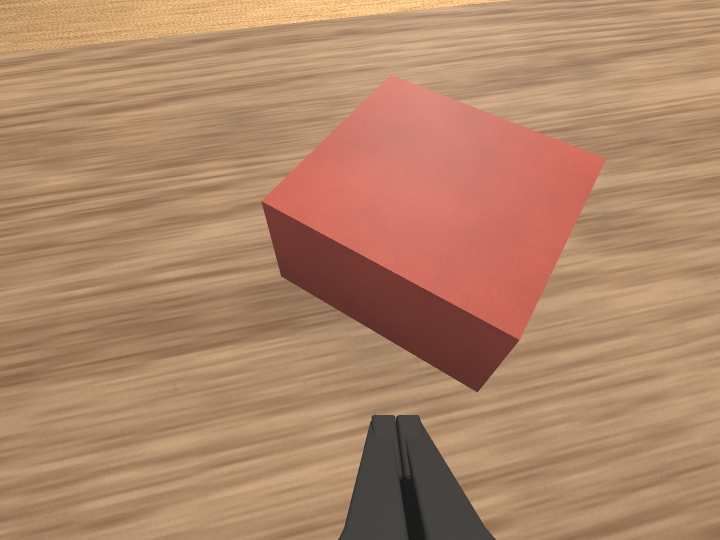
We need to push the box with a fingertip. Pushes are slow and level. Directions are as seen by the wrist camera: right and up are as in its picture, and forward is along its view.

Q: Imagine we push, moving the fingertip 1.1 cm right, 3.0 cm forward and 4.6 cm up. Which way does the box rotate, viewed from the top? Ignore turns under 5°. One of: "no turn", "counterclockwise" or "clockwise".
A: no turn
